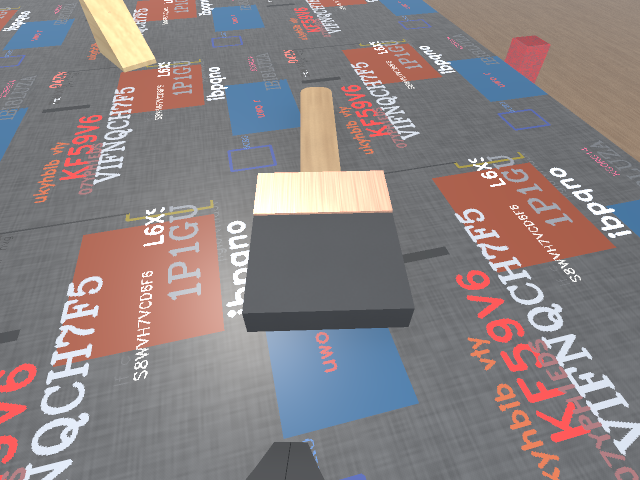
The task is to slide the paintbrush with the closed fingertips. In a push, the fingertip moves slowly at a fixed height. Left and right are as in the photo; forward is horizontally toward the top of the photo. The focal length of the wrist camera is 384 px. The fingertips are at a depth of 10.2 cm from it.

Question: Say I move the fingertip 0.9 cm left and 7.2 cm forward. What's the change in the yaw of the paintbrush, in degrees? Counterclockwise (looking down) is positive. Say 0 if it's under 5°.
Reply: -9
